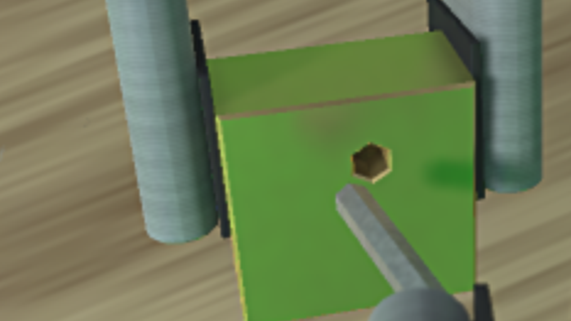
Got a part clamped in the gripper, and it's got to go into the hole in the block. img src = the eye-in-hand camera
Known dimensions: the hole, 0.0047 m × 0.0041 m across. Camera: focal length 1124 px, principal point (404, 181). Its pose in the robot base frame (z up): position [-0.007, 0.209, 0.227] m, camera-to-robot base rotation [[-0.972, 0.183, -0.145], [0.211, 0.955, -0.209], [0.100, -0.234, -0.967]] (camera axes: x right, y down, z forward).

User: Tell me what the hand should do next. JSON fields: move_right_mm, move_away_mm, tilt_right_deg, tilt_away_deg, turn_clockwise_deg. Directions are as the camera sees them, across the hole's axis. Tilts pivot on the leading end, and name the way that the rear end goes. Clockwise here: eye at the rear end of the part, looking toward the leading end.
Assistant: {"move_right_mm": 3.6, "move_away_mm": 1.6, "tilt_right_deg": -10, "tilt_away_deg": -4, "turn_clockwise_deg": 3}
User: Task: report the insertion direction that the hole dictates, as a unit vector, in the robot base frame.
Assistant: [0.00, -0.69, -0.73]
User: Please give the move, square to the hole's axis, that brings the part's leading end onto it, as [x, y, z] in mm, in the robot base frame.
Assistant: [-3.8, 0.6, -0.6]
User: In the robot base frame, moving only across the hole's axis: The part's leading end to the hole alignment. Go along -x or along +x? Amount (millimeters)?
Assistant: 4 mm -x
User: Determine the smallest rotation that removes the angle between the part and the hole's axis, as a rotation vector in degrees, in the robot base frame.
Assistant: [2, 8, -7]
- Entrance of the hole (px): (371, 163)
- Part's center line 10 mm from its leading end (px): (385, 244)
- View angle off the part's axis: 37°
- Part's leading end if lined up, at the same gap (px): (385, 196)
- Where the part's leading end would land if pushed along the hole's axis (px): (338, 162)
